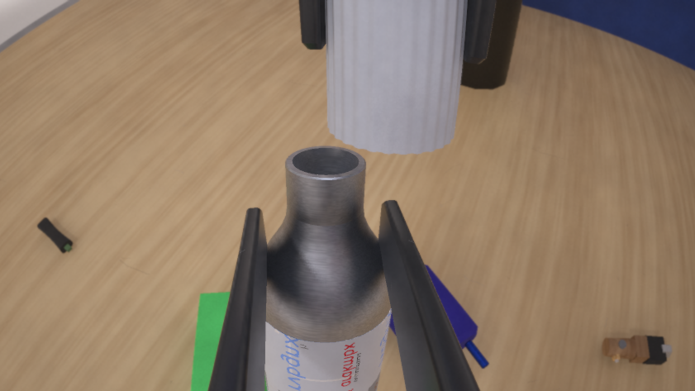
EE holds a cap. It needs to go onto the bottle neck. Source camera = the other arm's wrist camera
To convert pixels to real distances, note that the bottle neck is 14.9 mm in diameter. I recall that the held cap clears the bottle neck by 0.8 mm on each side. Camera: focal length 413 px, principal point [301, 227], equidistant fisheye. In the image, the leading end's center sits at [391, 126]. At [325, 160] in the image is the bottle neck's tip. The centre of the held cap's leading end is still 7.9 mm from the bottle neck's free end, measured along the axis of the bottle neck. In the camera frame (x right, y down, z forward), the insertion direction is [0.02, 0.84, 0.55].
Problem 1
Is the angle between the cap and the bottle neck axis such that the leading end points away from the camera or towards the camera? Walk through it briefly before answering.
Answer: If it were straight, the cap would be seen about 71° from end-on
It's seen about 68° from end-on
Its back end leans 71 - 68 = 3° towards the camera, so its leading end points away from the camera
Answer: away
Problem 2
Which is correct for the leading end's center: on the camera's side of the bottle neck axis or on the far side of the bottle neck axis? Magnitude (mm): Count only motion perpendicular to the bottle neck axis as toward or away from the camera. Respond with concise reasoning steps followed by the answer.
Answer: Leading end at [391, 126], bottle neck at [325, 160]
Gap along the axis ≈ 7.9 mm
Pushed straight on, it lands at [387, 168]
Its miss has a component of 4.7 px towards the camera
Scale that way ≈ 2.29 px/mm
Offset = 4.7 / 2.29 = 2.1 mm
Answer: camera's side, 2.1 mm
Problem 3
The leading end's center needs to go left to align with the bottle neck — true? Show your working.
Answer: Leading end at [391, 126], bottle neck at [325, 160]
Gap along the axis ≈ 7.9 mm
Pushed straight on, it lands at [387, 168]
Its miss has a component of 62.7 px right
Scale that way ≈ 5.55 px/mm
Offset = 62.7 / 5.55 = 11.3 mm
Answer: yes
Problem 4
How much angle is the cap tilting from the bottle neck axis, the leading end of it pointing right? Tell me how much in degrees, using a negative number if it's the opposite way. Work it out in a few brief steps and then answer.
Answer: Leading end at [391, 126]
20 mm back along its center line: [395, 8]
If it were straight, that would be at [397, 7]
The difference has a component of 1.8 px left
At about 6.48 px/mm, that's 1.8 / 6.48 = 0.3 mm
Its back end leans asin(0.3 / 20) = 1° that way, so its leading end points right
Answer: 1
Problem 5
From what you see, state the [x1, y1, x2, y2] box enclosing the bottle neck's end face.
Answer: [285, 145, 366, 178]
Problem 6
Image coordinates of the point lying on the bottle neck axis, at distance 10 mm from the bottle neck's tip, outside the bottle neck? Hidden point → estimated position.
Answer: [325, 108]
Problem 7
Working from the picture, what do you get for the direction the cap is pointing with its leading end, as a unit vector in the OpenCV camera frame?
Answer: [0.04, 0.80, 0.60]
